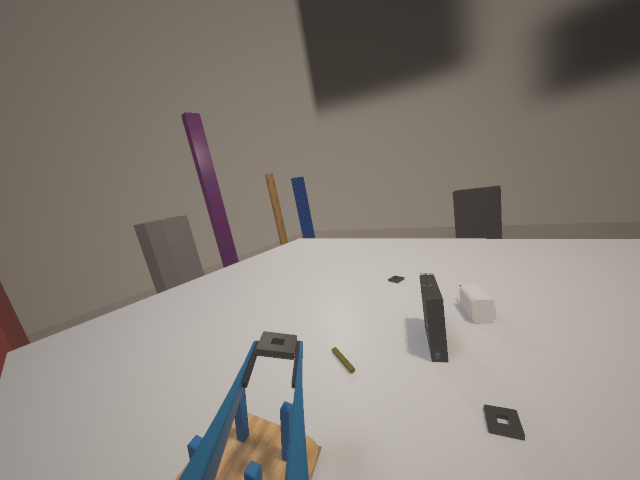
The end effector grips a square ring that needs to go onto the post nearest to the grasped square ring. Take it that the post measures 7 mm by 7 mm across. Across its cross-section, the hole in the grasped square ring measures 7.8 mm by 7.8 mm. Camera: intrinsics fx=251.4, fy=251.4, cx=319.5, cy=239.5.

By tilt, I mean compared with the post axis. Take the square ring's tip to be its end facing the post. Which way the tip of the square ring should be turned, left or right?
It should be turned to the right.

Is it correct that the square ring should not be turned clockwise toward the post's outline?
No

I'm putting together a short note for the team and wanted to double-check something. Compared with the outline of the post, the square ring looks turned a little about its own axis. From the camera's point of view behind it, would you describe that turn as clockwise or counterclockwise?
Counterclockwise

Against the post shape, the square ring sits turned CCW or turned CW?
CCW

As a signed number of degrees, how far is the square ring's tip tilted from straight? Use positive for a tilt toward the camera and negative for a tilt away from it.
+10°

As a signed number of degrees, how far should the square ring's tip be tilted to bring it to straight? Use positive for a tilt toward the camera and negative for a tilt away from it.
-10°

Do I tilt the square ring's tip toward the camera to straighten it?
No.

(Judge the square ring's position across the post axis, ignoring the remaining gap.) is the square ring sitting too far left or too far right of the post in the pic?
too far left

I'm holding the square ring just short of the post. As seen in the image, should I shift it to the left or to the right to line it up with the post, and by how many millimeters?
To the right, 5 mm

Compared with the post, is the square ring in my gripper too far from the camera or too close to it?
It's too close to the camera.

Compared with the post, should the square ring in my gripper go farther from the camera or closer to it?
It should go farther from the camera.
